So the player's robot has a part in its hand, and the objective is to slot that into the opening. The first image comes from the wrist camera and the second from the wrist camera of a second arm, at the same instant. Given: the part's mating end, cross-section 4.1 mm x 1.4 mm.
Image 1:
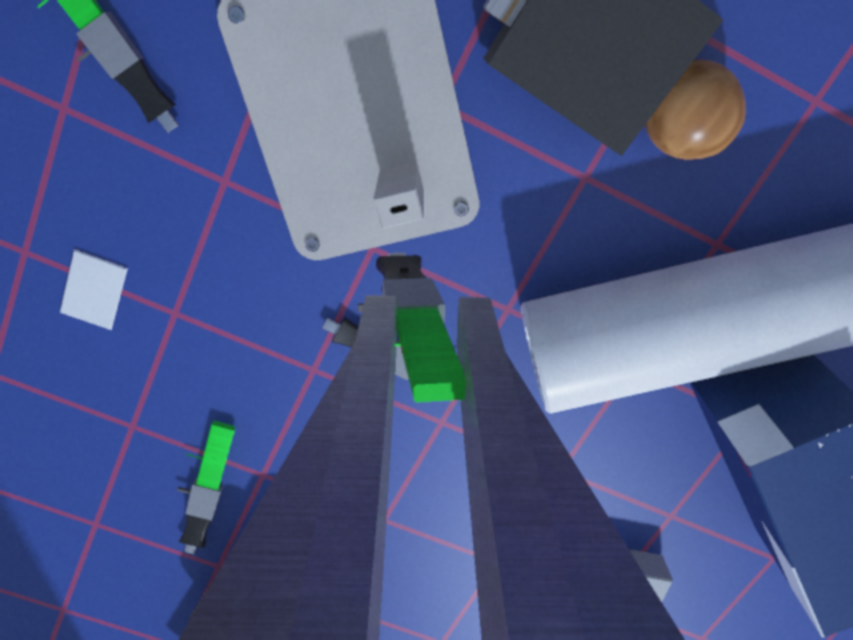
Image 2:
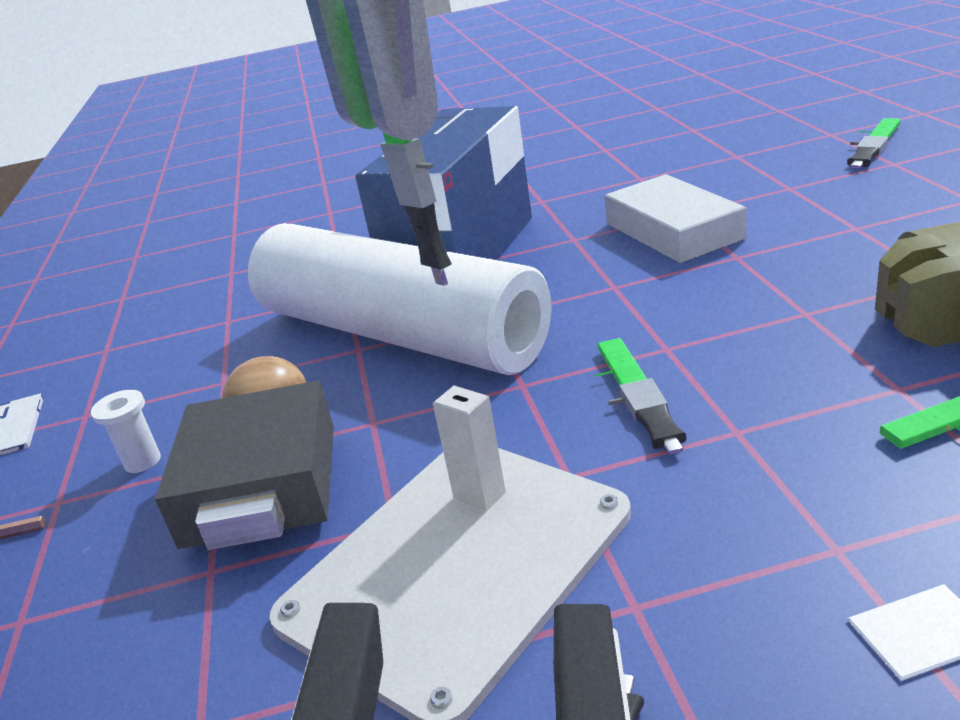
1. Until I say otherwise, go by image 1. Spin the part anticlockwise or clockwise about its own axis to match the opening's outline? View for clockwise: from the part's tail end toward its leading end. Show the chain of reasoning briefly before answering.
Across its leading end, its midline runs from x=387, y=256 to x=406, y=255
Matched to the opening, that would run from x=387, y=258 to x=405, y=253
So it's rolled about 15° clockwise
Answer: Anticlockwise
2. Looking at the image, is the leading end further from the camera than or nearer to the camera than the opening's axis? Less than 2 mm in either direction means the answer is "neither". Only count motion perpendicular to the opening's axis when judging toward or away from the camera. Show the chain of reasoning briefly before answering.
Image 1: leading end at x=396, y=255, opening at x=398, y=209
Image 2: leading end at x=441, y=283, opening at x=460, y=398
Let g be the gap along the axis, d the offset away from image 1's camera, and s the offset to the right in image 1
s ≈ 0.5 mm
In image 1 it looks 9.7 mm out along the axis: 0.29 g + 0.96 d = 9.7
In image 2 it looks 25.5 mm out along the axis: 0.83 g + 0.24 d + 0.5 s = 25.5
Solving: g = 30.1 mm, d = 1.0 mm
Answer: neither
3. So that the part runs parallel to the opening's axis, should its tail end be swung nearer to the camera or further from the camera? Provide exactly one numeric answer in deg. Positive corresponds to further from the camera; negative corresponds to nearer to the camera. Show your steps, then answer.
Leading end at x=396, y=255
50 mm back along its center line: x=432, y=365
If it were straight, that would be at x=386, y=374
The difference has a component of 11.2 px nearer to the camera
At about 5.97 px/mm, that's 11.2 / 5.97 = 1.9 mm
Its tail end leans asin(1.9 / 50) = 2° that way, so its leading end points further from the camera
Answer: +2
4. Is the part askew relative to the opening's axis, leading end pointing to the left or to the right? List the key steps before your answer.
Leading end at x=396, y=255
50 mm back along its center line: x=432, y=365
If it were straight, that would be at x=386, y=374
The difference has a component of 45.2 px to the right
At about 6.81 px/mm, that's 45.2 / 6.81 = 6.6 mm
Its tail end leans asin(6.6 / 50) = 8° that way, so its leading end points to the left
Answer: Left
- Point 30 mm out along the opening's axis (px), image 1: x=394, y=250
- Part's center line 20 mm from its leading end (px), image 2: x=416, y=197
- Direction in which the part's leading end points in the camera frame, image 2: [0.26, 0.87, 0.43]
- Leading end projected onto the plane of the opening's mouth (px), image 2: x=463, y=395
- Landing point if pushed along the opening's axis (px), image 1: x=400, y=214
